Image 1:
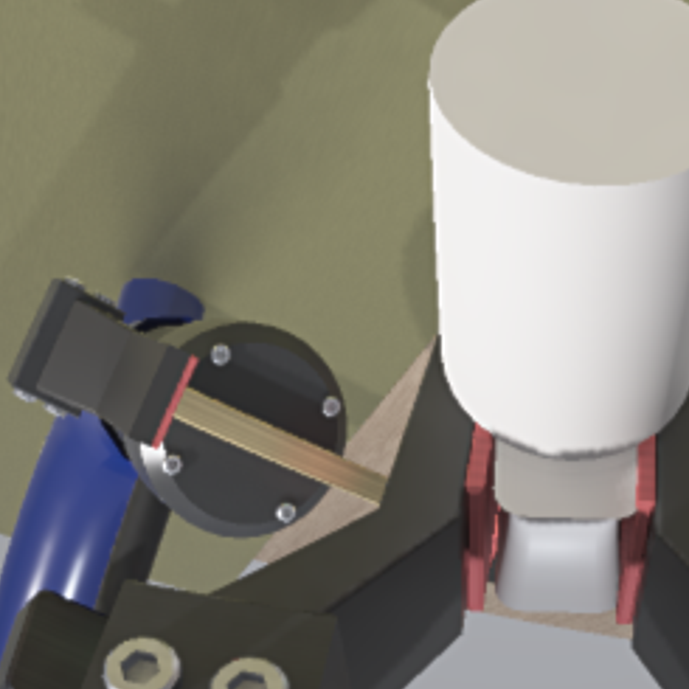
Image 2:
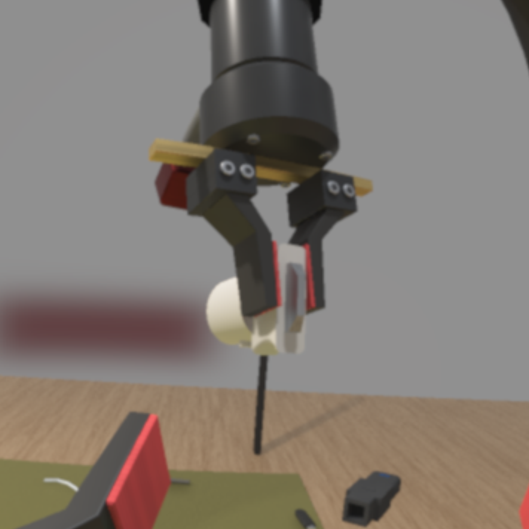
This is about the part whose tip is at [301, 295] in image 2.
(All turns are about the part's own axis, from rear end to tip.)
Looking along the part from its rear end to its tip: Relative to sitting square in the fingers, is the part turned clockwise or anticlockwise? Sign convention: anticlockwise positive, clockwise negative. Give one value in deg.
4

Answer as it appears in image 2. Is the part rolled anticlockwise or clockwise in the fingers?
clockwise
